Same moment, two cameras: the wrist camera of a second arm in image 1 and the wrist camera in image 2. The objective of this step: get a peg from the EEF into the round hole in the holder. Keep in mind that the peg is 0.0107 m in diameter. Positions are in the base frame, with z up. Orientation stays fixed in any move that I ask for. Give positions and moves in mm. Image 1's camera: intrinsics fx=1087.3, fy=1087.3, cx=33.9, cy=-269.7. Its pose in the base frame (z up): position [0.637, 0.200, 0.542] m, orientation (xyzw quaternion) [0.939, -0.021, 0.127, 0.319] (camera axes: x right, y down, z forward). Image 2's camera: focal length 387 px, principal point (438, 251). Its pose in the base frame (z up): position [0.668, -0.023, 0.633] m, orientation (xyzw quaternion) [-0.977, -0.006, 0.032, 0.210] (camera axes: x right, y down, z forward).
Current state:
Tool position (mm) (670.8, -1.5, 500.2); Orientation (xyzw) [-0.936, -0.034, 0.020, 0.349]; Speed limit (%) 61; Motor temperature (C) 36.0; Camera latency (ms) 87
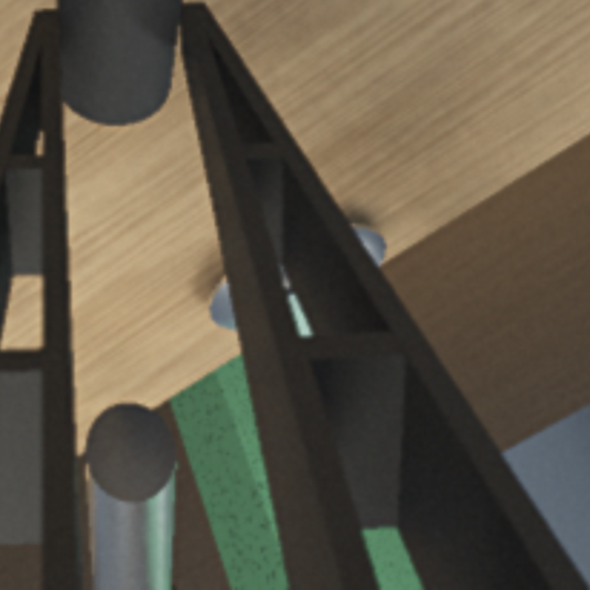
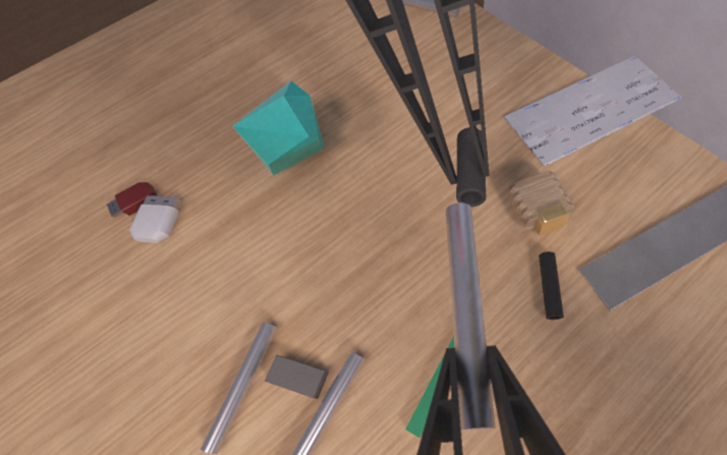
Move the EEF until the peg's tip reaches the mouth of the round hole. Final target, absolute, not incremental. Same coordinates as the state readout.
(676.7, 24.2, 467.8)
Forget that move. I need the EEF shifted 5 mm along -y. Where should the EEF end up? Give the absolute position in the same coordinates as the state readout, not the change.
(670.8, -6.5, 500.2)
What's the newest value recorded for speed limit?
61%
